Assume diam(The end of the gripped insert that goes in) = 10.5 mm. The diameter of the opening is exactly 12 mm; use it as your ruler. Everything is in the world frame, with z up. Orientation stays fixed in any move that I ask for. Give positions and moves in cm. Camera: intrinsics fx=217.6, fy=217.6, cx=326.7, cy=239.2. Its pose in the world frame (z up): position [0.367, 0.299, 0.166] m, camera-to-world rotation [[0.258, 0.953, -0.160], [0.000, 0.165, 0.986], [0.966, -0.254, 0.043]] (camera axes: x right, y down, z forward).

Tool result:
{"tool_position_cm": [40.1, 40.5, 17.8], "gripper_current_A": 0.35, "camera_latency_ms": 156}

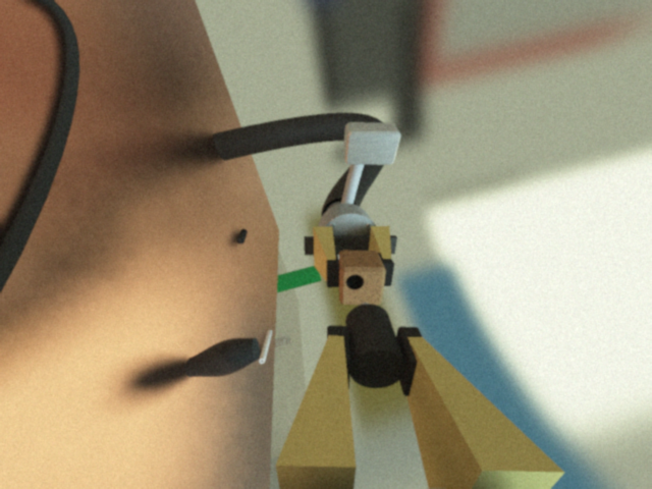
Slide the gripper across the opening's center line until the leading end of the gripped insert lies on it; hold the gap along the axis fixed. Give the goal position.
[40.2, 40.6, 17.5]
